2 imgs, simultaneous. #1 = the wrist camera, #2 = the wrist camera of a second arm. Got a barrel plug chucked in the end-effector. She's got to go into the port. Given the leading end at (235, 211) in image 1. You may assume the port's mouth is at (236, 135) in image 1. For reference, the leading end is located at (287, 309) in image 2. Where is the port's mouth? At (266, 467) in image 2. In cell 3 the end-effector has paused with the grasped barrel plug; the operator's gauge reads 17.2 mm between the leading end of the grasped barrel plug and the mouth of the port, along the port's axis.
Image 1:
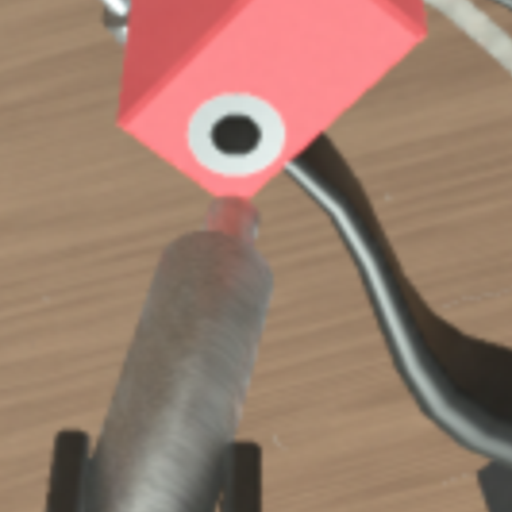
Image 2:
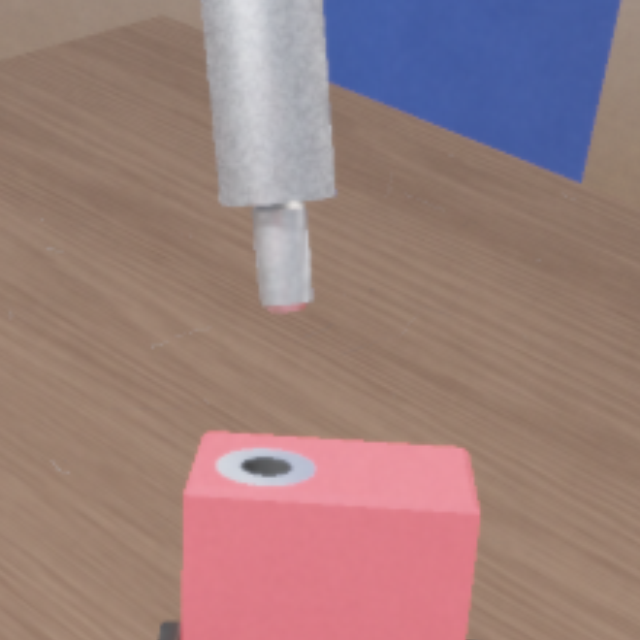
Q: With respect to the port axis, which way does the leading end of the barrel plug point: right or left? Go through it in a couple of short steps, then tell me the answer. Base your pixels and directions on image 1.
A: Leading end at (235, 211)
30 mm back along its center line: (176, 407)
If it were straight, that would be at (232, 404)
The difference has a component of 56.0 px left
At about 11.1 px/mm, that's 56.0 / 11.1 = 5.0 mm
Its rear end leans asin(5.0 / 30) = 10° that way, so its leading end points right
Answer: right
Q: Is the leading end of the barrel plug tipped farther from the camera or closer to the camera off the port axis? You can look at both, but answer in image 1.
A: closer
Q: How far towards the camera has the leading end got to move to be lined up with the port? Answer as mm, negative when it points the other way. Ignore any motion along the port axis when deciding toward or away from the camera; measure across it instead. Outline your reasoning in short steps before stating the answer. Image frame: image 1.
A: Image 1: leading end at (235, 211), port at (236, 135)
Image 2: leading end at (287, 309), port at (266, 467)
Let g be the gap along the axis, d the offset away from image 1's camera, and s the offset to the right in image 1
s ≈ 0.0 mm
In image 1 it looks 7.8 mm out along the axis: 0.54 g + 0.84 d = 7.8
In image 2 it looks 16.4 mm out along the axis: 0.93 g - 0.23 d - 0.29 s = 16.4
Solving: g = 17.2 mm, d = -1.8 mm
Answer: -1.8
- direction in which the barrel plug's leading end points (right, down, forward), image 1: [0.21, -0.64, 0.74]
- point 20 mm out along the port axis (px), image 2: (273, 284)
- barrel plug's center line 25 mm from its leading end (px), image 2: (266, 51)
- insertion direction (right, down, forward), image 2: [-0.05, 0.90, 0.43]
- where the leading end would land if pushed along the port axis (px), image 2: (279, 463)
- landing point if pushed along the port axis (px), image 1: (236, 121)
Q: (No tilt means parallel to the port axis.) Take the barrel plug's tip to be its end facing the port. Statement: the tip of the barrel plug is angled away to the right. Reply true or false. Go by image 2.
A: true
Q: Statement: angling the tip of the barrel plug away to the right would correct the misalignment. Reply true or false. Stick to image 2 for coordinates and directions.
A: false
